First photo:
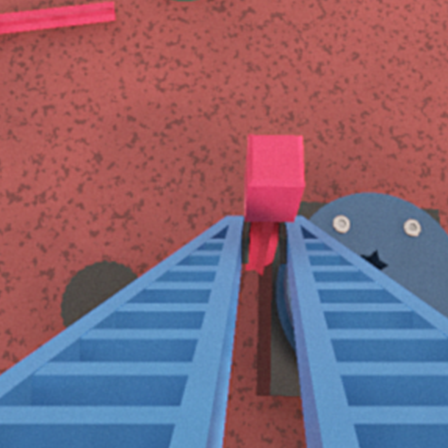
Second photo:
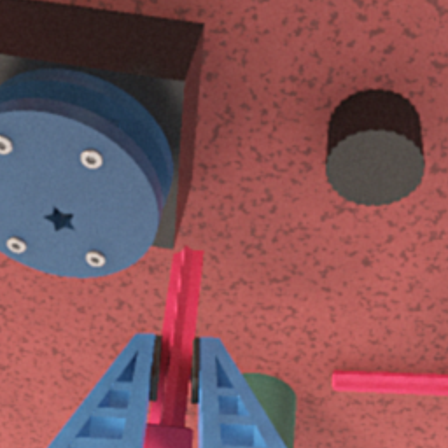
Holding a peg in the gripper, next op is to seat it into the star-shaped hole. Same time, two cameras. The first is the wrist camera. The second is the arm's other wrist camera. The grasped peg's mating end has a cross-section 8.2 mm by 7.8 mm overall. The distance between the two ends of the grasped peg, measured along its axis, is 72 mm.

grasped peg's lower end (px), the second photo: (190, 254)
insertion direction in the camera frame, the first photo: [-0.15, 0.45, 0.88]
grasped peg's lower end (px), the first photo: (257, 261)

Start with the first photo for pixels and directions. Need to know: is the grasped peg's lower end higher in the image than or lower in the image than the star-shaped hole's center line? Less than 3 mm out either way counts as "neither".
neither

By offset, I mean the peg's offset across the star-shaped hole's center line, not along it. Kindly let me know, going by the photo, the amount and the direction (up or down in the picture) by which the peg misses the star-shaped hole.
Down, 1 mm
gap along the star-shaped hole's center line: 7 mm
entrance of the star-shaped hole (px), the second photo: (60, 219)
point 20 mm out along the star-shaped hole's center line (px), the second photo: (36, 272)

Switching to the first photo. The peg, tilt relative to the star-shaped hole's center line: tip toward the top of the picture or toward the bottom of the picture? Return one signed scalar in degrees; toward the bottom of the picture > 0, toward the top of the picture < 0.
5

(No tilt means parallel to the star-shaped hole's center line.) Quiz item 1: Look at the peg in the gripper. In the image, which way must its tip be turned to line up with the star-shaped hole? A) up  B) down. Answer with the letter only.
A
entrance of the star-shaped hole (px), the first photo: (373, 264)
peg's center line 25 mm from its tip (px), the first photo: (262, 234)
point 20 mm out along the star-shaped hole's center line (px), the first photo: (394, 251)

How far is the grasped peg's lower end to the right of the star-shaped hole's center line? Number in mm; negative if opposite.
-37

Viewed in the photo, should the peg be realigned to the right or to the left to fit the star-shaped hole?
Right
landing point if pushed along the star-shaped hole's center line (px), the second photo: (194, 237)
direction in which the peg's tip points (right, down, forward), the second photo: [0.10, -0.74, 0.67]
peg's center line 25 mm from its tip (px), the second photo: (179, 336)

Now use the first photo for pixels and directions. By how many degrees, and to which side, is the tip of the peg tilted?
5° to the right

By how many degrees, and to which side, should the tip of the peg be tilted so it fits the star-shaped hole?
5° to the left
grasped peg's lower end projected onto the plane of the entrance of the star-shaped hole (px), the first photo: (254, 266)

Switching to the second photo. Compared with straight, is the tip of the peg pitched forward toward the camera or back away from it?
The tip is pitched forward toward the camera.
